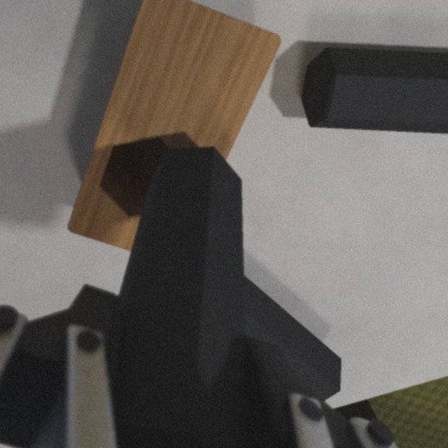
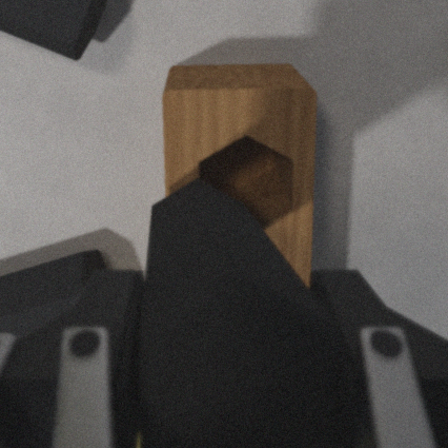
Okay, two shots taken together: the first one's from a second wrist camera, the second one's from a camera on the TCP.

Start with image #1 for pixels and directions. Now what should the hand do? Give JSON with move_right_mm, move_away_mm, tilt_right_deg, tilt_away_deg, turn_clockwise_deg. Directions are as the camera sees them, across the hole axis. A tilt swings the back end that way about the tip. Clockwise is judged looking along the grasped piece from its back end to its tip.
{"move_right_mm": -19.4, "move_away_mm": 2.5, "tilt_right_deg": 10, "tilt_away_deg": -12, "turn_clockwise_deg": -1}
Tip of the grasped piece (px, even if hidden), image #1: [194, 179]
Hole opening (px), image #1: [143, 179]
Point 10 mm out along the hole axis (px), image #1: [143, 190]
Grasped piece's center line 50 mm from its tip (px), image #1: [179, 291]
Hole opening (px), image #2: [246, 187]
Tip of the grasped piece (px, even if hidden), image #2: [197, 230]
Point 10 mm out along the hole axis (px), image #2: [249, 201]
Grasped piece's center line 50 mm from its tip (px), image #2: [213, 288]
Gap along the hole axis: 8.9 mm
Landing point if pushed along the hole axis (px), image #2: [197, 216]
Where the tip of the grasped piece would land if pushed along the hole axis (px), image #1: [192, 169]
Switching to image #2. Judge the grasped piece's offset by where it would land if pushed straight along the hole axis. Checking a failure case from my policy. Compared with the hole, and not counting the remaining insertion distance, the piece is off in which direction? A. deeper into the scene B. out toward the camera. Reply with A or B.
A
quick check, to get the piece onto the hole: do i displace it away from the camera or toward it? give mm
toward the camera, 8.9 mm
